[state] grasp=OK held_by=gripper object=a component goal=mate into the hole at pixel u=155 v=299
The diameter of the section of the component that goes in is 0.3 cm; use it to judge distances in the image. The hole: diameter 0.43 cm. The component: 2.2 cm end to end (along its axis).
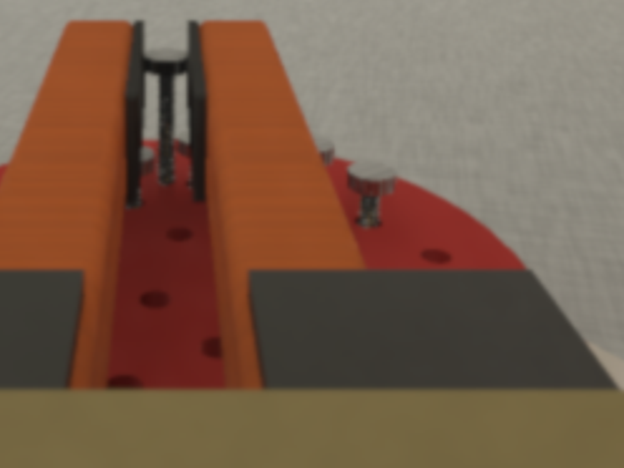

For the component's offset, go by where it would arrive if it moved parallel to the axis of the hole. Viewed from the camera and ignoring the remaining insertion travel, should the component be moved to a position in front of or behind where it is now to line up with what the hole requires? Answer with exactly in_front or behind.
in_front
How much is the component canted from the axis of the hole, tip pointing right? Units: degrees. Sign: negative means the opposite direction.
0
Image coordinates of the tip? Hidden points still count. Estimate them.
[166, 182]
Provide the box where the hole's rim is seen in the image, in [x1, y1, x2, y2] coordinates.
[139, 290, 172, 308]
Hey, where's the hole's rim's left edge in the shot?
[139, 299]
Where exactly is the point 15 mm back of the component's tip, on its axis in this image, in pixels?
[166, 96]
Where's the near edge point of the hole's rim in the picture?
[155, 308]
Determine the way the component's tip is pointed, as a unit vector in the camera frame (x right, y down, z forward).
[0.00, 0.96, 0.29]
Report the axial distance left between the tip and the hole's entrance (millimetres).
1.0
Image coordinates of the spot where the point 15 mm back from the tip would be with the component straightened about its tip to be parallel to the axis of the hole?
[166, 96]
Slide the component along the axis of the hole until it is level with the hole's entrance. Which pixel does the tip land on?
[166, 188]
